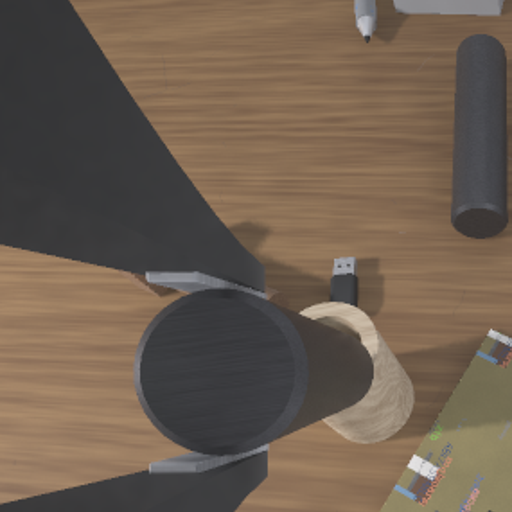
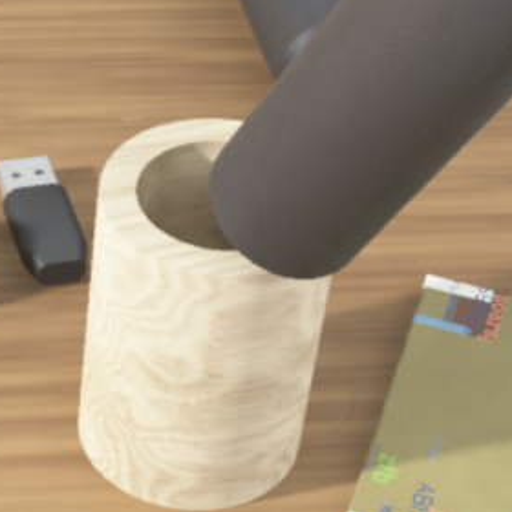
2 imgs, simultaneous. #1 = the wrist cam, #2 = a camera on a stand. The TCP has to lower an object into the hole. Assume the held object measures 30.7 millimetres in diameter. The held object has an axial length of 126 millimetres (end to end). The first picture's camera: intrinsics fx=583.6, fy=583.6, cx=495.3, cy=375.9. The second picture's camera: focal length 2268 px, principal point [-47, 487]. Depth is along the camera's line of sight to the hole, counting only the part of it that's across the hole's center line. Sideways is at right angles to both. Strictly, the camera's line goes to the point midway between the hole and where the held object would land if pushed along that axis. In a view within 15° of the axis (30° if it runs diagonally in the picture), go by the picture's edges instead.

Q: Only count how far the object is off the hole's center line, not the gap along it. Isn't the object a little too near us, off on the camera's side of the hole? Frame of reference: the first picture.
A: Yes
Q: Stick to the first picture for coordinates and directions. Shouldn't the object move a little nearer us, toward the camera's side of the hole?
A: No
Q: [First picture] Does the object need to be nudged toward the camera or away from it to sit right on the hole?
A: Away from it
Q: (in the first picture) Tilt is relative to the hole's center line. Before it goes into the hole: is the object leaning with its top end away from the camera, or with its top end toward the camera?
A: toward
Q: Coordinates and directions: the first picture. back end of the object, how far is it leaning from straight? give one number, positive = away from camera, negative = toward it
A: -25.0°
